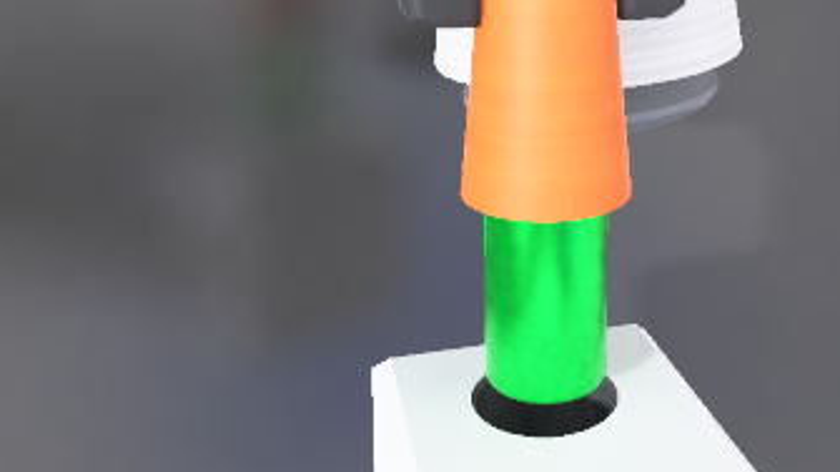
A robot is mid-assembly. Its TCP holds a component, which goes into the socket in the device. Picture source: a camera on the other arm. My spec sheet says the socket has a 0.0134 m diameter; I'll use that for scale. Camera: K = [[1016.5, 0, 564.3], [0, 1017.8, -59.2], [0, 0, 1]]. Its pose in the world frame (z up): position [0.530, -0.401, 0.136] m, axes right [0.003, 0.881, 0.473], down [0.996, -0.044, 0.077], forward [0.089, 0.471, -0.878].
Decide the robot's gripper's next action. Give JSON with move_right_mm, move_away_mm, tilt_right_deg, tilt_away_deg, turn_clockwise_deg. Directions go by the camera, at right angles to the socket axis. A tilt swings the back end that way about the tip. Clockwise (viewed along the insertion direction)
{"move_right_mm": -0.1, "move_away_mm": -0.2, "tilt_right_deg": 0, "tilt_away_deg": 0, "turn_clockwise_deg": 0}
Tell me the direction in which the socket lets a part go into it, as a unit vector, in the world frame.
[1.00, 0.00, -0.01]
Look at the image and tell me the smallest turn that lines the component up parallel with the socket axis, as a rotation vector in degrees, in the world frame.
[0, 0, 0]
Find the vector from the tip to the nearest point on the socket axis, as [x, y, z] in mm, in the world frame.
[0.0, -0.2, 0.1]
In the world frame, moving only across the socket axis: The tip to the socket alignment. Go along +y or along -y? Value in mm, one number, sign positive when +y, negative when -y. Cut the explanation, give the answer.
0
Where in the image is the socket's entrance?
(544, 395)
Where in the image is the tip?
(545, 372)
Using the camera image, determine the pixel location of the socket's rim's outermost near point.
(544, 434)
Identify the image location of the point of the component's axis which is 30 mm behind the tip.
(546, 70)
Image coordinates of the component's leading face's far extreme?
(545, 344)
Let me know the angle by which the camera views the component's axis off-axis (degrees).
62 deg
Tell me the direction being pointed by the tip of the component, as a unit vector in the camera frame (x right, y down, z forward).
[0.00, 1.00, 0.09]
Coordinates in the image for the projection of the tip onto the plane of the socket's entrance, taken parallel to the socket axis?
(545, 394)
